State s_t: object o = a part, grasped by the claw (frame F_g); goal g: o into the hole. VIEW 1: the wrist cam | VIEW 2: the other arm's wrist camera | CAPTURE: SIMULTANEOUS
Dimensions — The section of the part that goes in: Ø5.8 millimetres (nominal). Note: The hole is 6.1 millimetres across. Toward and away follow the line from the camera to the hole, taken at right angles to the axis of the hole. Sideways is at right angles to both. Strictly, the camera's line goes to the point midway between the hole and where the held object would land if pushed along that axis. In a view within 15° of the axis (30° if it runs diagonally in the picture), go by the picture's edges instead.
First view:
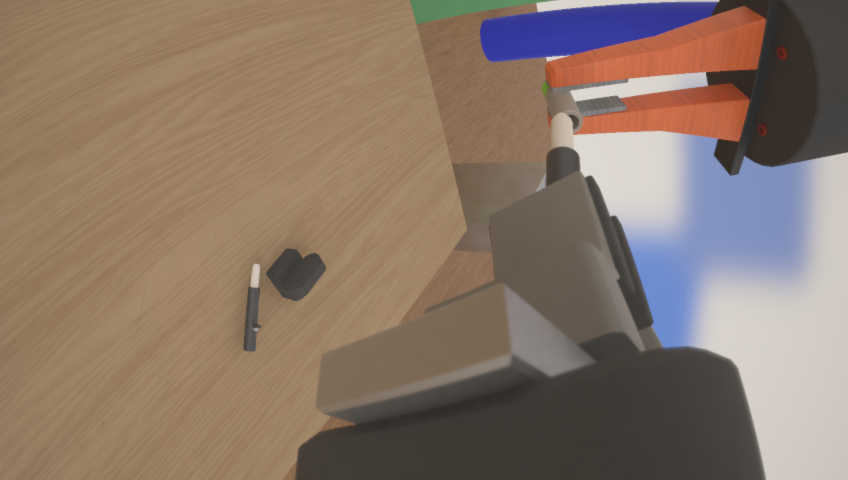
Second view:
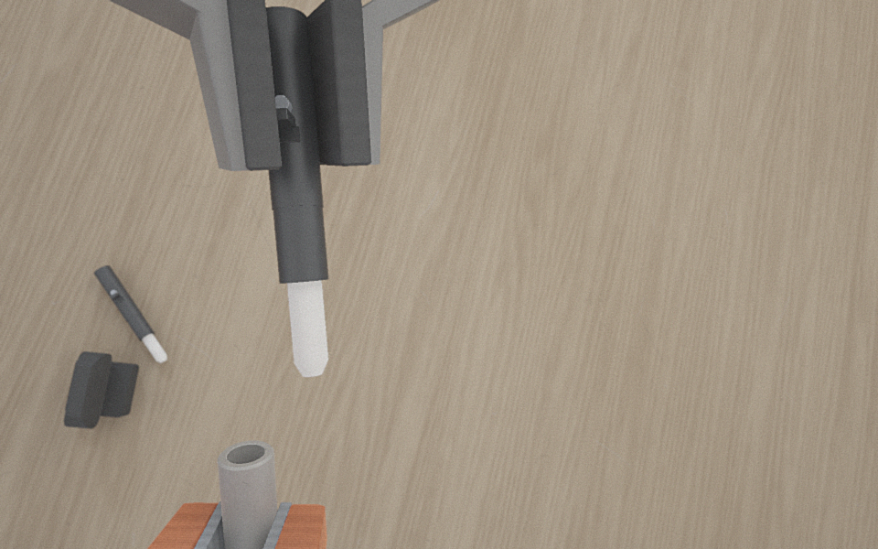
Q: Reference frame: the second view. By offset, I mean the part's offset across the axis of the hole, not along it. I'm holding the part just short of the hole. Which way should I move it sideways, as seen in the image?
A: Left.
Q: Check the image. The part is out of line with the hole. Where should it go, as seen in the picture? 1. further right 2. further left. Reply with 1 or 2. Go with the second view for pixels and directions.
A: 2
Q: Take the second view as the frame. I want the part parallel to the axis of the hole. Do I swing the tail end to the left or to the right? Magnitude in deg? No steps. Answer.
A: 1.8° right
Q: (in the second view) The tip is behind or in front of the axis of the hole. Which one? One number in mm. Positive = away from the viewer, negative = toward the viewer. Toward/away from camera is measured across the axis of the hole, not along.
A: 1.6
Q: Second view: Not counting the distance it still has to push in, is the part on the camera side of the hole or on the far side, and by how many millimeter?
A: On the far side, 1.6 mm.
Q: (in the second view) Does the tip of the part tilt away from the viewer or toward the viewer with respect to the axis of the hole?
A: toward
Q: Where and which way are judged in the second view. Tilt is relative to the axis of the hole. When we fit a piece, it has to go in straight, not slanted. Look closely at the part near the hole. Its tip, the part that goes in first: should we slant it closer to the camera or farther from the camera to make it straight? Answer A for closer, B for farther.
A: B
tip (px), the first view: (561, 117)
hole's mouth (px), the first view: (569, 123)
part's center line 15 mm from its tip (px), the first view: (562, 155)
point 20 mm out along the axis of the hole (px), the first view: (585, 163)
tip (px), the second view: (312, 374)
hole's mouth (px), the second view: (246, 453)
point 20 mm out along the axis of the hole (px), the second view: (238, 341)
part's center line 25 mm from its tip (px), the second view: (300, 232)
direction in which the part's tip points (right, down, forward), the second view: [0.08, 1.00, 0.03]
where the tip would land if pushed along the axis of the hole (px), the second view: (315, 438)
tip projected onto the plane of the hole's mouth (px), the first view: (552, 95)
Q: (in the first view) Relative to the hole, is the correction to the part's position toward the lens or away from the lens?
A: Away from the lens
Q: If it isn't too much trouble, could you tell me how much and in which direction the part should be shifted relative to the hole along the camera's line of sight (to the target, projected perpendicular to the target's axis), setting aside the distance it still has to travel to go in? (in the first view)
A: 11.7 mm away from the camera
